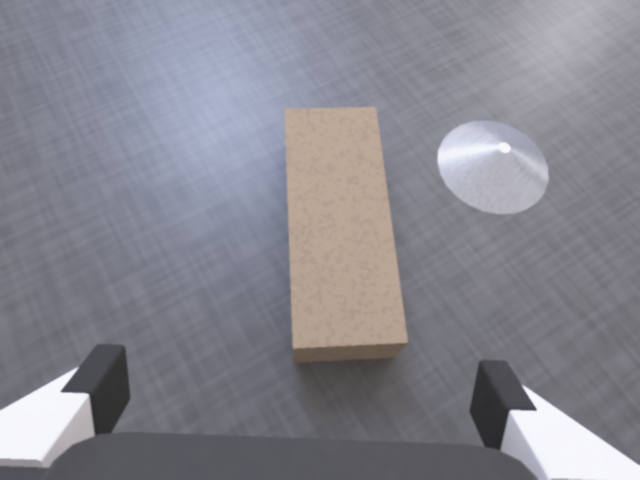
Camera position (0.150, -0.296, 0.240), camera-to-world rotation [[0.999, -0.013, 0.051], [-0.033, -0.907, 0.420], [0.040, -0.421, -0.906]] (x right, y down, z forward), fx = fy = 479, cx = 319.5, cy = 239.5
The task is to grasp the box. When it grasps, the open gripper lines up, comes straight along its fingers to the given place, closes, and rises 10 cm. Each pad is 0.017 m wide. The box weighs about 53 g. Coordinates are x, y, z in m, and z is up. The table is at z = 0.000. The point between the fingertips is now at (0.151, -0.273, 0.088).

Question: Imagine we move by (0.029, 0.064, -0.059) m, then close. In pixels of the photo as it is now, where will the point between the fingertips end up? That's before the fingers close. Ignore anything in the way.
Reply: (360, 259)

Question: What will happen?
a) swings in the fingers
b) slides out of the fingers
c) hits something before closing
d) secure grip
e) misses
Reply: d
